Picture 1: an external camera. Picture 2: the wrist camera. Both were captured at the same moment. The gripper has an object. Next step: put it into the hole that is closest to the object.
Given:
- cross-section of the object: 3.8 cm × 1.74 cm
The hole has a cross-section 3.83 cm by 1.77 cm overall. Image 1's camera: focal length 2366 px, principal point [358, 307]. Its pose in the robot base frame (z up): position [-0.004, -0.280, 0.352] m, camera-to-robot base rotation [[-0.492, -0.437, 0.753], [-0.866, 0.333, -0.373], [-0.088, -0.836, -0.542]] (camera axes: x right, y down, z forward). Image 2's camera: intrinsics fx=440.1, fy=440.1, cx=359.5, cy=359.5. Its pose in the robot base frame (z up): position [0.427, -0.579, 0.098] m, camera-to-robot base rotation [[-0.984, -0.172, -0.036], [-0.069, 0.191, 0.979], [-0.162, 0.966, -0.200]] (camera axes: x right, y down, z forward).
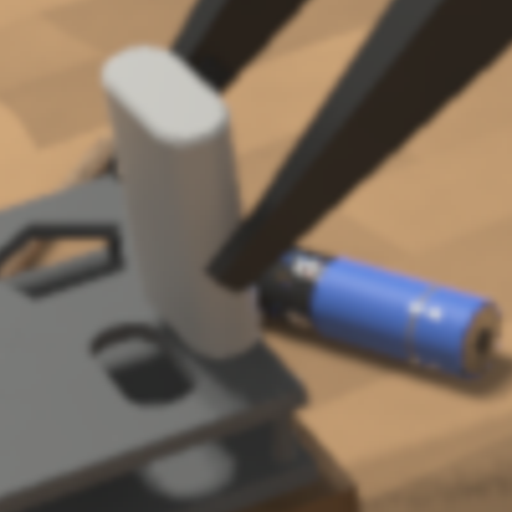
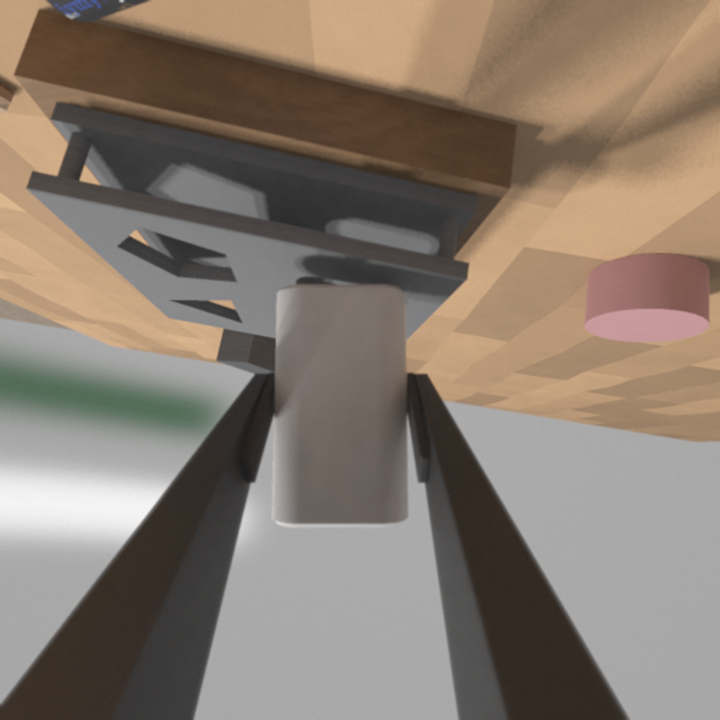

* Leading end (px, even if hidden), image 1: [200, 310]
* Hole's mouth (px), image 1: [142, 363]
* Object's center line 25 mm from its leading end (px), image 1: [187, 231]
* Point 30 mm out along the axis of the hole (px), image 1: [123, 254]
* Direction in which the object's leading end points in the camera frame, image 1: [0.07, 0.72, 0.69]
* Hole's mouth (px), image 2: [351, 293]
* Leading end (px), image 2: [341, 291]
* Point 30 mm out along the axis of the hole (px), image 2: [336, 379]
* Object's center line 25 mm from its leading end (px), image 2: [341, 375]
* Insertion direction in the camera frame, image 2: [0.16, -0.97, 0.20]
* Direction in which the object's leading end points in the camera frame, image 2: [0.00, -0.99, 0.11]
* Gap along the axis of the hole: 6.3 mm
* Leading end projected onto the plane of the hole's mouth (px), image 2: [345, 271]
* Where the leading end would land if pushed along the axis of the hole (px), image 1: [203, 332]
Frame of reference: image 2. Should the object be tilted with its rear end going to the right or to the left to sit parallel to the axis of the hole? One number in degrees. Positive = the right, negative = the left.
-10
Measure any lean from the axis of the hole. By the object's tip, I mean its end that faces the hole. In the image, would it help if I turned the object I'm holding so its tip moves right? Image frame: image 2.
Yes
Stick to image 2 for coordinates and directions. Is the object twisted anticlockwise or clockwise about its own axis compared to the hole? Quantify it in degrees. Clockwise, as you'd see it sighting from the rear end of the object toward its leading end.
7° anticlockwise
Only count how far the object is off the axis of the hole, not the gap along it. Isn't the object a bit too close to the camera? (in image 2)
Yes
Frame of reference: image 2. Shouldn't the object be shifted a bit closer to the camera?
No
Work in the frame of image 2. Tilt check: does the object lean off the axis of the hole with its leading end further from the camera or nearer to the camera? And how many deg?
4° nearer
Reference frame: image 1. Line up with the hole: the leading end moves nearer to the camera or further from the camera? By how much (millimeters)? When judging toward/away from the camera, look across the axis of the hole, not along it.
8.9 mm nearer
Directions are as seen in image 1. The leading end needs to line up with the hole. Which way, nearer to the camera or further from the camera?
Nearer
